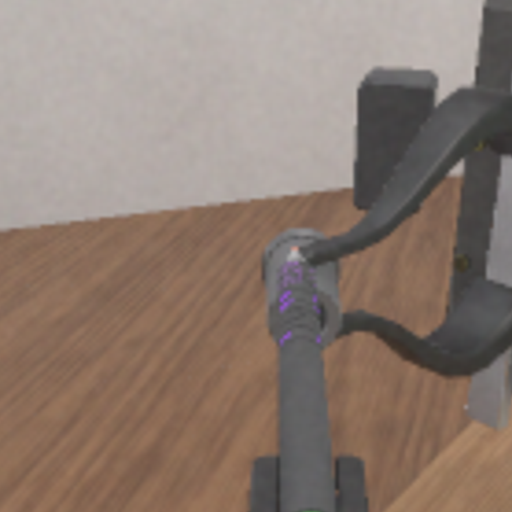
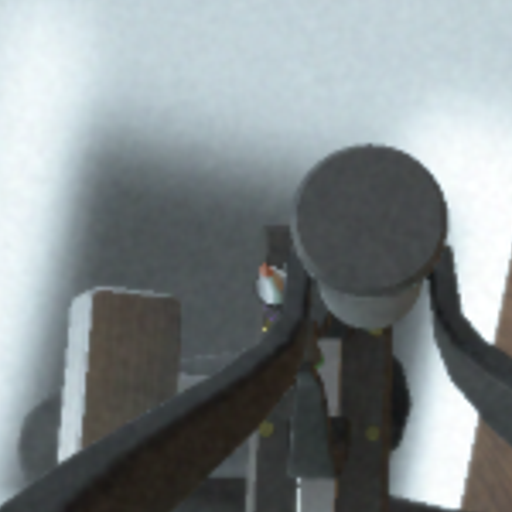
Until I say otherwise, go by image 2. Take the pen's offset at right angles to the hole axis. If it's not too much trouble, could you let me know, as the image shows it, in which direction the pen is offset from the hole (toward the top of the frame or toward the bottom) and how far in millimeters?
Toward the top of the frame, 2 mm
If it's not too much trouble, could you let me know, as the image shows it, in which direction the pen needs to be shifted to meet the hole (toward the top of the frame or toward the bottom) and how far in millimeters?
Toward the bottom of the frame, 2 mm
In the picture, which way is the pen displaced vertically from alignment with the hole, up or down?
Up
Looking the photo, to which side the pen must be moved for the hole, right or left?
Right
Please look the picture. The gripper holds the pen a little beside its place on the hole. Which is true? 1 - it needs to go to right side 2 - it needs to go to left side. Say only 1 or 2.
1
